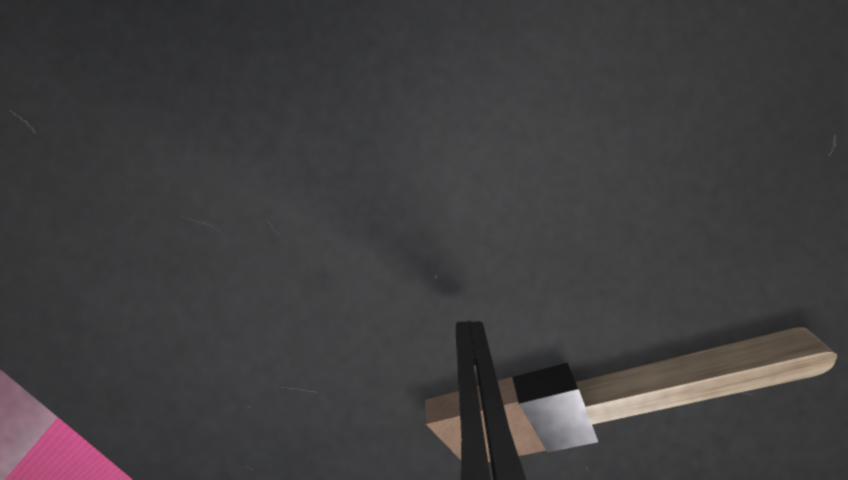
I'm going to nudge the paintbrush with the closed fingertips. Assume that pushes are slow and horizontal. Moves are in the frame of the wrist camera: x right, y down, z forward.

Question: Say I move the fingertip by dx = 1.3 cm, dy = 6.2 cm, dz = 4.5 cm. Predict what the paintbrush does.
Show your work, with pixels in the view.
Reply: The push goes from (468, 324) to (481, 425).
In the view, it goes mostly down.
The center of mass is at (571, 406). Projected to the push's height, it's at (573, 411).
The push's line passes left of the center of mass.
Pushing down, left of the center of mass, turns it counterclockwise.
Answer: It slides, and turns counterclockwise by about 15° (seen from above).
